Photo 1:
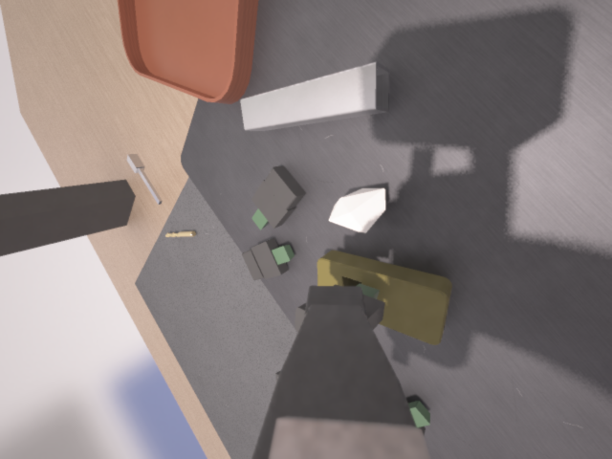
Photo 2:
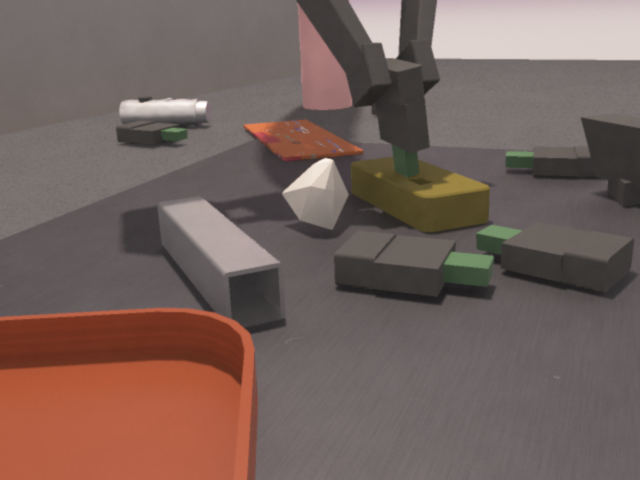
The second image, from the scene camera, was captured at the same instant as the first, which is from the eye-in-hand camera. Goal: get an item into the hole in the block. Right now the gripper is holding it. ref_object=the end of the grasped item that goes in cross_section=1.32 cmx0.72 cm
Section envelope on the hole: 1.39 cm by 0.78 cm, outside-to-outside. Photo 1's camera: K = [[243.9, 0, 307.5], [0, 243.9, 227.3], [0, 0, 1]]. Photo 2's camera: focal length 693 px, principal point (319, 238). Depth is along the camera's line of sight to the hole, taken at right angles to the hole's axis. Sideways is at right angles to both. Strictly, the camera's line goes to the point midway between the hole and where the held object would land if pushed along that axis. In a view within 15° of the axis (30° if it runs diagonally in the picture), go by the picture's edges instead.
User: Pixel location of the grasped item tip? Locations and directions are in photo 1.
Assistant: (369, 292)
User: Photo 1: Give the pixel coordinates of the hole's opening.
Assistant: (351, 284)
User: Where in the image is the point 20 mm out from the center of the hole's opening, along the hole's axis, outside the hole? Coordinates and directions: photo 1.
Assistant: (336, 300)
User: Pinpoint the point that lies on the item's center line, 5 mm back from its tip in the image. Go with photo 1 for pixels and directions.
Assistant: (365, 294)
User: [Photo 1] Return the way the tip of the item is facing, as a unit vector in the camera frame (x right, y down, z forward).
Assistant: [0.62, -0.12, 0.78]
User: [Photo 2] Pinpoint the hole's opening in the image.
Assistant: (420, 180)
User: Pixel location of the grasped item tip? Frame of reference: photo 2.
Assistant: (407, 172)
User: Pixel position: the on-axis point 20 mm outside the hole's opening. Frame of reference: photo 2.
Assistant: (420, 138)
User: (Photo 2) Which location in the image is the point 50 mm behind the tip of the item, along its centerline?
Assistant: (395, 72)
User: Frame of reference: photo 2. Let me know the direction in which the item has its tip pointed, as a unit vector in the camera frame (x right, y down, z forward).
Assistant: [0.16, 0.89, 0.42]
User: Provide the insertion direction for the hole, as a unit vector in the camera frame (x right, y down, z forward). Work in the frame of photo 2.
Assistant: [0.03, 0.95, 0.32]
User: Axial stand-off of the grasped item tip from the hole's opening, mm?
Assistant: 1.0 mm
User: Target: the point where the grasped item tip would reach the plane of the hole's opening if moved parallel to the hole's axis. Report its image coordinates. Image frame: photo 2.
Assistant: (407, 174)
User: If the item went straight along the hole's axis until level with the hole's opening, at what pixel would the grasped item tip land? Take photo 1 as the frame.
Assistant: (369, 291)
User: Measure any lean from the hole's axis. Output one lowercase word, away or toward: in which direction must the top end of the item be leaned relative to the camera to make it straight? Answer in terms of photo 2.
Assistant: away
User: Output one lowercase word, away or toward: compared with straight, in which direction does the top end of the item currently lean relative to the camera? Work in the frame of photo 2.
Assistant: toward
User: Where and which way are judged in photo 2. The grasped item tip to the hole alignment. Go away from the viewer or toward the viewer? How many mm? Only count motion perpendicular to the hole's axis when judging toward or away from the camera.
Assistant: Toward, 11.2 mm
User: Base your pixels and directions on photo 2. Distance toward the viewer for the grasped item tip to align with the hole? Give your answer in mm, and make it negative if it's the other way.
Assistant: 11.2
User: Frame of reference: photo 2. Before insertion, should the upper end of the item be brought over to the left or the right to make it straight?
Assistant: right
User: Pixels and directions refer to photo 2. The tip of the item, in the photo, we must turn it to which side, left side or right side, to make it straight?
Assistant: left
